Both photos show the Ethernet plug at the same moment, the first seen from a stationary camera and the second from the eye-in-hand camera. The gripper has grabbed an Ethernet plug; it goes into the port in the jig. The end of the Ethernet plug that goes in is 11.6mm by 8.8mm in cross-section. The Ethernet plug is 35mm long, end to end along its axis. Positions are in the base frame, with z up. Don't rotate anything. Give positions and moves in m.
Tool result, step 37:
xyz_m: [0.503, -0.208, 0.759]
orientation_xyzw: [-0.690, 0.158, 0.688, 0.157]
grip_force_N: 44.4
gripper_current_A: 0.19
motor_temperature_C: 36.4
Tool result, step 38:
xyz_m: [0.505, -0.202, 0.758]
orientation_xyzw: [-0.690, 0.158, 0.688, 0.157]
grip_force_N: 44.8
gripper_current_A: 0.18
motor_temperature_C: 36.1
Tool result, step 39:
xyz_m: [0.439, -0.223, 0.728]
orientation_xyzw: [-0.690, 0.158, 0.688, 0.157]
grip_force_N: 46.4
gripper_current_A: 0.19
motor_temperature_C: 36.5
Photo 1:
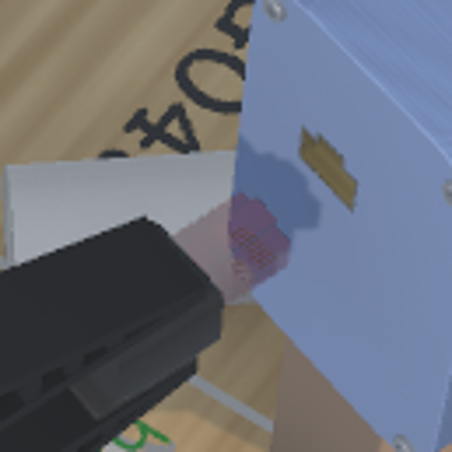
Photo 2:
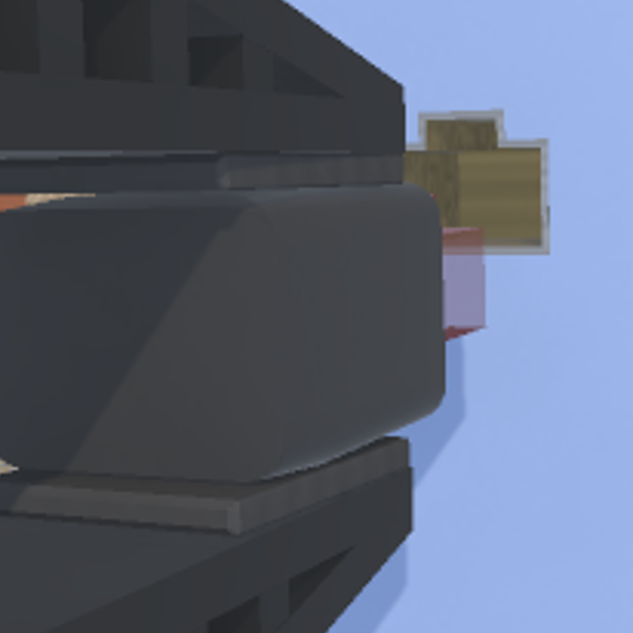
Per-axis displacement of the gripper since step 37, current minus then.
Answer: [-0.064, -0.015, -0.031]

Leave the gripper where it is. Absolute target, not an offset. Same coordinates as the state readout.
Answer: [0.439, -0.223, 0.728]
